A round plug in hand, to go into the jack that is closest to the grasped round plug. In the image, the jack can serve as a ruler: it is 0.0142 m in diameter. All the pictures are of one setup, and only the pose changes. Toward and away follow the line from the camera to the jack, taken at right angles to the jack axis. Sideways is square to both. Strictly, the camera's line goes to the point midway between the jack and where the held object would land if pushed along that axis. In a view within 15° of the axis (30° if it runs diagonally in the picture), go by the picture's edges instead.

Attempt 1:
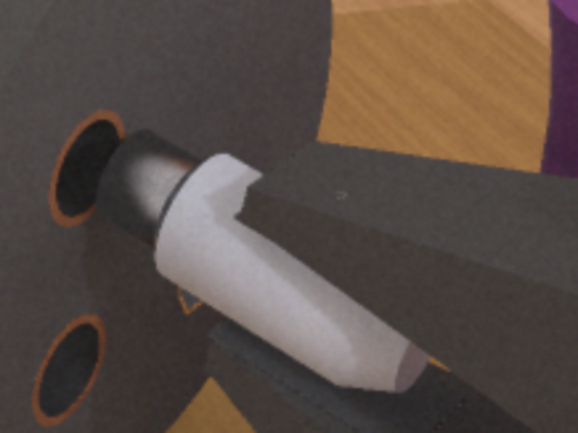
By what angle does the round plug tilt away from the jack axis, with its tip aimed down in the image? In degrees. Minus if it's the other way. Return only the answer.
-5
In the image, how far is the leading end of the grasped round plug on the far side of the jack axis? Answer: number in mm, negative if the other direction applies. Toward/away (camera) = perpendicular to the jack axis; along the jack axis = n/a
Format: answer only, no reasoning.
3.3
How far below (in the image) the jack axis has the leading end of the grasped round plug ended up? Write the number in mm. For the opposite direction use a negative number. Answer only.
-1.8
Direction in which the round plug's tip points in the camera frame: [-0.76, -0.36, 0.54]

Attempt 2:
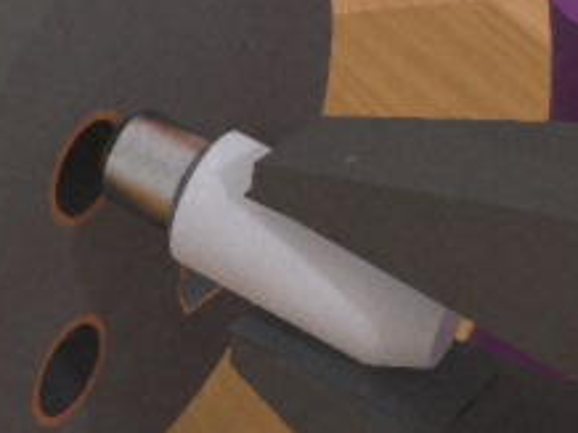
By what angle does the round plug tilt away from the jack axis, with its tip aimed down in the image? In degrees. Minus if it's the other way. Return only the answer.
-2
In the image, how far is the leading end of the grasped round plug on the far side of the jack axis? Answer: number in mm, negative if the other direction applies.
-5.2
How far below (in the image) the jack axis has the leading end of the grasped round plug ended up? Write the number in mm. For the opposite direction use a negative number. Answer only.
-4.0
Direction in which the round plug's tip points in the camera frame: [-0.81, -0.34, 0.47]

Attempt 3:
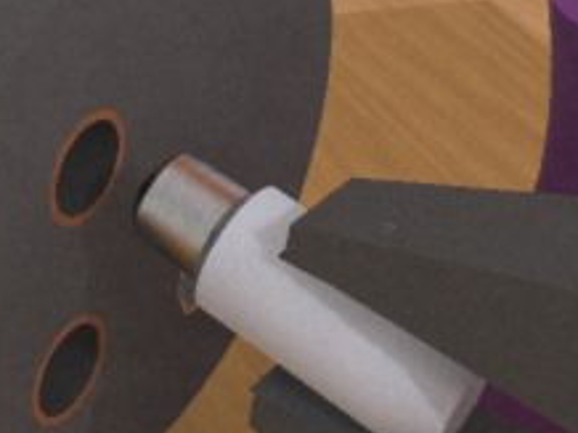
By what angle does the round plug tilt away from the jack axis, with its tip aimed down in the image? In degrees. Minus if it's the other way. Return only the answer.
-9
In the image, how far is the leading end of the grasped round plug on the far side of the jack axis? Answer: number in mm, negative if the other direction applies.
1.0
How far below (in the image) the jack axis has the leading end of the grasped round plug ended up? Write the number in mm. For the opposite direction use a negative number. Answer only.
-1.4
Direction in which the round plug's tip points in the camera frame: [-0.76, -0.44, 0.48]

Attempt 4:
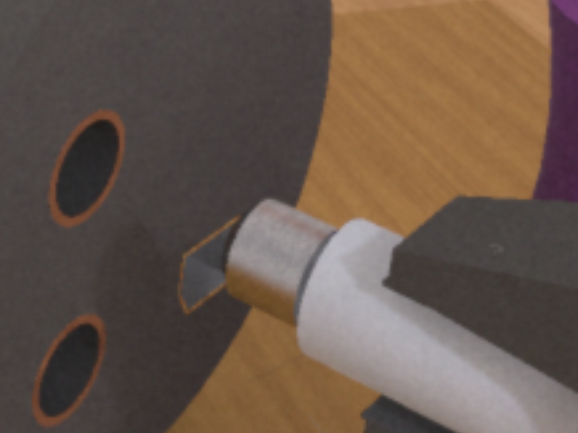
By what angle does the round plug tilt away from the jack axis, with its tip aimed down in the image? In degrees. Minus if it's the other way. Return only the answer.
0
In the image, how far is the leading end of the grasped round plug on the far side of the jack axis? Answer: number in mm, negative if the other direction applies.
0.0
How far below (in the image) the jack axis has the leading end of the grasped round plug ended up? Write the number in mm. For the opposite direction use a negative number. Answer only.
0.0
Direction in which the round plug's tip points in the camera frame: [-0.78, -0.26, 0.57]
